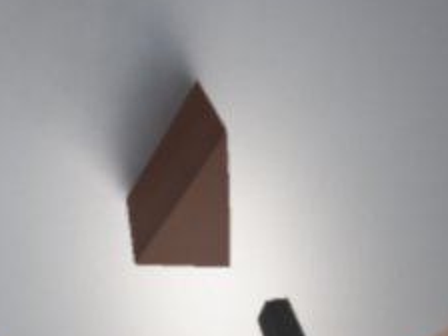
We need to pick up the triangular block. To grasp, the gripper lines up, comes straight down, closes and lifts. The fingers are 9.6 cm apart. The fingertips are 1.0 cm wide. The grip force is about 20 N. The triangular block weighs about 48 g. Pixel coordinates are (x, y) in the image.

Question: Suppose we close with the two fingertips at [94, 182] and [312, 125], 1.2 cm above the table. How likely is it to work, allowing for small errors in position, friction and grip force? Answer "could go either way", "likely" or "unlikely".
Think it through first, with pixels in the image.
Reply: Way in: clear.
The fingers overlap it by 3.1 cm from their tips.
Width at the pads: 2.3 cm
Once gripped, the pads press on it about 20° from head-on.
Weight: about 48 g
Center of mass: [186, 193], 1.0 cm horizontally from the middle of where it's gripped
The pads can hold that.
Answer: likely
